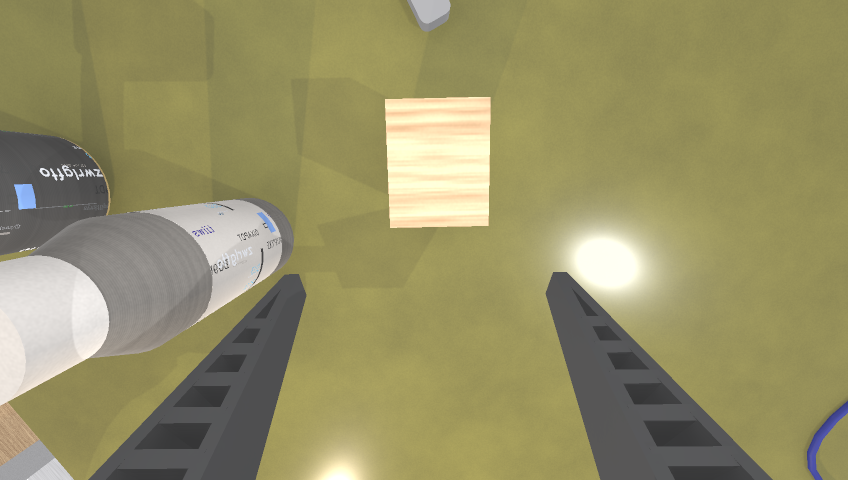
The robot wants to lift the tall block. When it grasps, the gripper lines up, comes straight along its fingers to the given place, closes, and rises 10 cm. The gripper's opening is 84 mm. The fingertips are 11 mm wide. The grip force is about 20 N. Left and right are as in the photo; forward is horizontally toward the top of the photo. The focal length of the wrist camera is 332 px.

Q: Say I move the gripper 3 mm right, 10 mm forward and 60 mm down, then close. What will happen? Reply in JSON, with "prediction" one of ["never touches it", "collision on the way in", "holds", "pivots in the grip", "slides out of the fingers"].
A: {"prediction": "never touches it"}
